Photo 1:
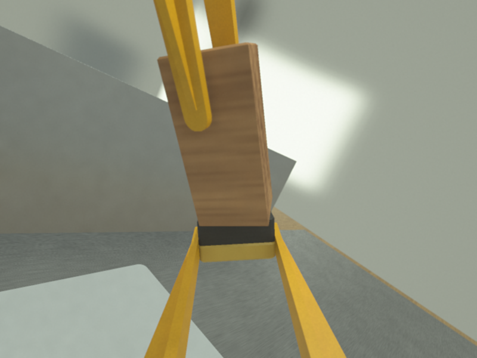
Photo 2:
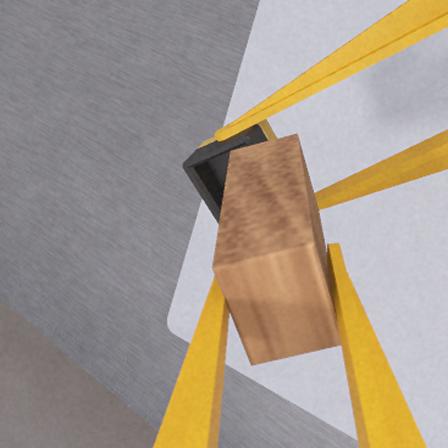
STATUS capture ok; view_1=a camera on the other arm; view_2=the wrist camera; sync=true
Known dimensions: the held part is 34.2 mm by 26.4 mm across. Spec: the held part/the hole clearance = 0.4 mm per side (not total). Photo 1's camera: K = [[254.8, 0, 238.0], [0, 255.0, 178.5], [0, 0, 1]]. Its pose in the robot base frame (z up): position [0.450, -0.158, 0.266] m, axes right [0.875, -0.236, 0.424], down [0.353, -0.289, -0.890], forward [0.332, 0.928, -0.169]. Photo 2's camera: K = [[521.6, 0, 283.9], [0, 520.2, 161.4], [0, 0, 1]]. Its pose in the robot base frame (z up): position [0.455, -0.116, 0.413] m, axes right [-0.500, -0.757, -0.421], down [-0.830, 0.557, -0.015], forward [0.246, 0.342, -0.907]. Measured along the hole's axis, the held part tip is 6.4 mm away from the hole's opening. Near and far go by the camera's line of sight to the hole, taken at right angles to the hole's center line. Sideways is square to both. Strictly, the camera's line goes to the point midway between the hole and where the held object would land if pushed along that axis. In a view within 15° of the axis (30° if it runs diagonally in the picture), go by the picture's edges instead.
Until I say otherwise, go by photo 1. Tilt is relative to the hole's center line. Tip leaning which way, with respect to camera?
Away from the camera.

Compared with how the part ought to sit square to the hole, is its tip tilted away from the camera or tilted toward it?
Away from the camera

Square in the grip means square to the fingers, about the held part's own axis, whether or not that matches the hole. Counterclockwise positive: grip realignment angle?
-13°

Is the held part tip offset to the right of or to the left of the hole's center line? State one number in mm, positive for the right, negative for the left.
+1.6

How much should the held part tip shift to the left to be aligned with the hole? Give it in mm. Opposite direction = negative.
+1.6

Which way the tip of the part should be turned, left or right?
It should be turned to the left.

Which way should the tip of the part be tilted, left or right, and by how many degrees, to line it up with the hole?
Left, 6 degrees

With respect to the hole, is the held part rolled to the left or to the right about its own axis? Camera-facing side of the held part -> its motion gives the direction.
left

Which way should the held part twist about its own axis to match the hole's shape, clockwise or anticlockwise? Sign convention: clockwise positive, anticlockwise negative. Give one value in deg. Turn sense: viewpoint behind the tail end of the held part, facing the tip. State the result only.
-14

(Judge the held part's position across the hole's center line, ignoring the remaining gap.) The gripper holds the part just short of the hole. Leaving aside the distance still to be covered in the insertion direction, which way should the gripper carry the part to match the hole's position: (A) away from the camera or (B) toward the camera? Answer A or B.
A

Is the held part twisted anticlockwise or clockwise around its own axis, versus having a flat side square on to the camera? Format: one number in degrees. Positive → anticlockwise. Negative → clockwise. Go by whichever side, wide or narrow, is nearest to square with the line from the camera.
-16
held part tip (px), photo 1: (238,211)
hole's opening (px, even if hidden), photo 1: (235,211)
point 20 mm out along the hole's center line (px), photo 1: (233,179)
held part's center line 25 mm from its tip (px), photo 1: (230,168)
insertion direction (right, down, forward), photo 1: [0.05, 0.98, 0.17]
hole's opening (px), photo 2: (238,192)
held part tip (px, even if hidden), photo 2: (275,180)
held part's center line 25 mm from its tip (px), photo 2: (277,211)
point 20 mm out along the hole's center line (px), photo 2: (221,217)
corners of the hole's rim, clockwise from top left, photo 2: (191,168), (244,146), (285,216), (233,234)
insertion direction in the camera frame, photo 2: [0.25, -0.43, 0.87]
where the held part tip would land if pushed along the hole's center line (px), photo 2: (280,172)
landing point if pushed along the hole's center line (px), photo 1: (238,223)

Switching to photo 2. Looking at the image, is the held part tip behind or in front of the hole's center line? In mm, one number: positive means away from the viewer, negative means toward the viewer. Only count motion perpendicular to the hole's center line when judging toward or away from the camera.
-19.3

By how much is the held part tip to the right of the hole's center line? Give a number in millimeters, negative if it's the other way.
+10.1
